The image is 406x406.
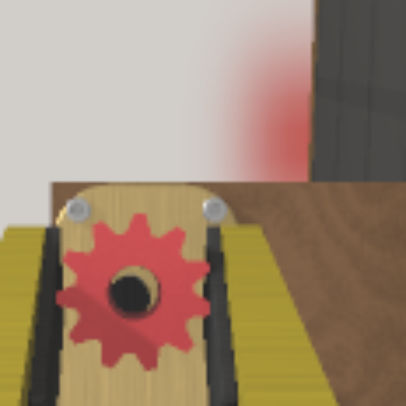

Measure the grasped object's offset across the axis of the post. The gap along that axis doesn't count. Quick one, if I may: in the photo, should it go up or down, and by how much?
Down, 1 mm

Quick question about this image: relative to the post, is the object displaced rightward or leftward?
It's displaced rightward.

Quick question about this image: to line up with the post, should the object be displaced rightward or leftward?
It should be displaced leftward.
